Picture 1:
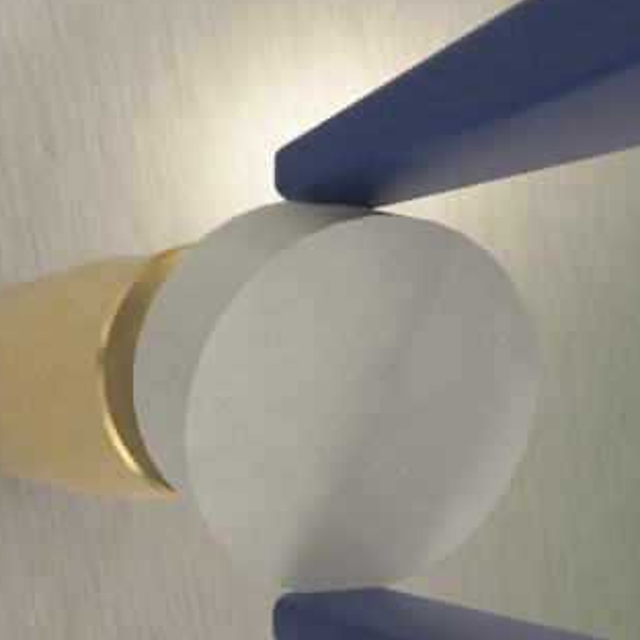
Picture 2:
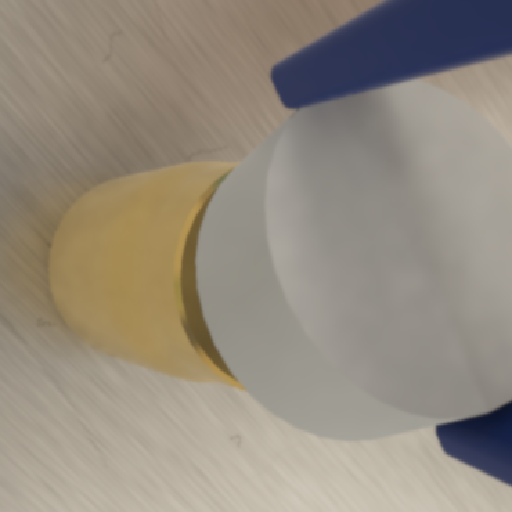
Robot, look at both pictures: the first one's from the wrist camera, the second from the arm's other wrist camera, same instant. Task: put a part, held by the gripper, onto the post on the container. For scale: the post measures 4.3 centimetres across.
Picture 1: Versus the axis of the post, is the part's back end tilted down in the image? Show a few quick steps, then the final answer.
Leading end at (295, 371)
20 mm back along its center line: (361, 410)
If it were straight, that would be at (385, 367)
The difference has a component of 41.1 px down in the image
At about 7.85 px/mm, that's 41.1 / 7.85 = 5.2 mm
Its back end leans asin(5.2 / 20) = 15° that way, so its leading end points up in the image
Final answer: yes
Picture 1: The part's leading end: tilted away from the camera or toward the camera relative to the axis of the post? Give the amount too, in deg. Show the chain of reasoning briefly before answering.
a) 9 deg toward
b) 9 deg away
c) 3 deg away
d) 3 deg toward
Leading end at (295, 371)
20 mm back along its center line: (361, 410)
If it were straight, that would be at (385, 367)
The difference has a component of 20.4 px toward the camera
At about 6.16 px/mm, that's 20.4 / 6.16 = 3.3 mm
Its back end leans asin(3.3 / 20) = 9° that way, so its leading end points away from the camera
Final answer: b
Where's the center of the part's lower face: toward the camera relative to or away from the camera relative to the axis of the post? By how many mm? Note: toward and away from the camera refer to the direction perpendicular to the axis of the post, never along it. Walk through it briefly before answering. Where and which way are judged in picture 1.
Picture 1: leading end at (295, 371), post at (221, 374)
Picture 2: leading end at (340, 284), post at (289, 276)
Let g be the gap along the axis, d the offset away from picture 1's camera, and s the offset downward in picture 1
s ≈ 0.0 mm
In picture 1 it looks 10.8 mm out along the axis: 0.51 g + 0.86 d = 10.8
In picture 2 it looks 8.2 mm out along the axis: 0.49 g - 0.71 d - 0.51 s = 8.2
Solving: g = 18.8 mm, d = 1.4 mm
Final answer: 1.4 mm away
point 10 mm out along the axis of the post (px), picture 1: (254, 372)
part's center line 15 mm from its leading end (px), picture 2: (394, 255)
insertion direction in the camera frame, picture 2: [-0.50, -0.03, 0.86]
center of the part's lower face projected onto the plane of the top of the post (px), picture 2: (283, 280)
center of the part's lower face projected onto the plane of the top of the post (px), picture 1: (228, 374)
